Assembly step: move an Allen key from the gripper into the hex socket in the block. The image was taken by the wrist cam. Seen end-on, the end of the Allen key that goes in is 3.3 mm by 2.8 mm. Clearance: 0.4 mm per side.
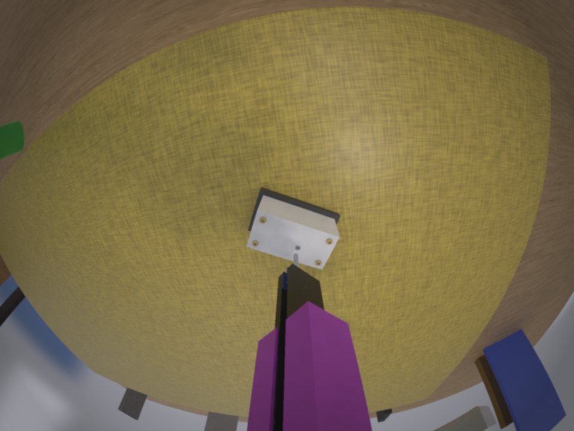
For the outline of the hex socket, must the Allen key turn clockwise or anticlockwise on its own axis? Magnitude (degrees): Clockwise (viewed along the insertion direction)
Hard to tell from this view: probably between 24° clockwise and 37° anticlockwise. I'd look again from closer, or from another side.
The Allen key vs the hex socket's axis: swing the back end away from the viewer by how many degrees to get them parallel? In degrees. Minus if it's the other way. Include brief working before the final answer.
If it were straight, the Allen key would be seen about 36° from end-on
It's seen about 32° from end-on
Its back end leans 36 - 32 = 4° toward the viewer, so its tip points away from the viewer
So: 4
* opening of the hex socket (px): (297,248)
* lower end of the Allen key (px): (295,254)
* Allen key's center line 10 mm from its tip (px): (296,263)
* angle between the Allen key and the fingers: 0°
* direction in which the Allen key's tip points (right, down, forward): [0.02, -0.38, 0.93]
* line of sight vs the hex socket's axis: 34°
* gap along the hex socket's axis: 8.3 mm
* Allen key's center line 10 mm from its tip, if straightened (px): (295,264)
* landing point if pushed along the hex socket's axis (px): (296,248)
